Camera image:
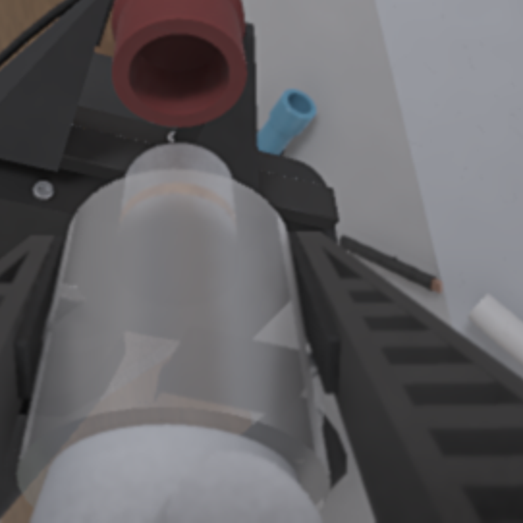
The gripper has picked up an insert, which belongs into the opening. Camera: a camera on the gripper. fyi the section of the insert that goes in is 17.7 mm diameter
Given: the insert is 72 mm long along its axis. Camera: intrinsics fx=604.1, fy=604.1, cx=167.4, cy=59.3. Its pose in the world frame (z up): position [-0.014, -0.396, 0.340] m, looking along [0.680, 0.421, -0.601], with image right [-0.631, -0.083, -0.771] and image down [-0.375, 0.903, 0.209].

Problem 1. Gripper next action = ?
Swing the insert's back end 3° further from the camera, pivoting on its tip. Move the insert 7.9 mm nearer to the camera. Then slide it straight in.
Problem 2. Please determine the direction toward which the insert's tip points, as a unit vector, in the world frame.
[0.76, -0.14, -0.64]
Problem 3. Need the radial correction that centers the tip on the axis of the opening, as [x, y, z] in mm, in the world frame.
[-0.8, -7.8, 1.3]
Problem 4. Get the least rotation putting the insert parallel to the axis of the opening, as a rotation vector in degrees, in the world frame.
[-2, -2, -2]
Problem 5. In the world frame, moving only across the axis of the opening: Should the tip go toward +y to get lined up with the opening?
No
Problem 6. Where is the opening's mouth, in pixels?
[179, 76]
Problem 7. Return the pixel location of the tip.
[178, 182]
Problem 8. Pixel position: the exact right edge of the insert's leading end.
[229, 182]
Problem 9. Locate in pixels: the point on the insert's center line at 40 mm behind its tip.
[173, 439]
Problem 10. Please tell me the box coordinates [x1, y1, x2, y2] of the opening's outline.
[128, 33, 229, 114]
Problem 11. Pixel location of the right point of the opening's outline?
[229, 75]
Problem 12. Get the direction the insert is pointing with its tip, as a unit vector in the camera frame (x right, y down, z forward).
[0.03, -0.54, 0.84]
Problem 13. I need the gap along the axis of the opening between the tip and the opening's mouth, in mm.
18.8 mm
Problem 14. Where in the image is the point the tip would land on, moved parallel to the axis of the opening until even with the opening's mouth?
[177, 109]
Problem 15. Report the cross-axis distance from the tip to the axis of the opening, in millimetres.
7.9 mm
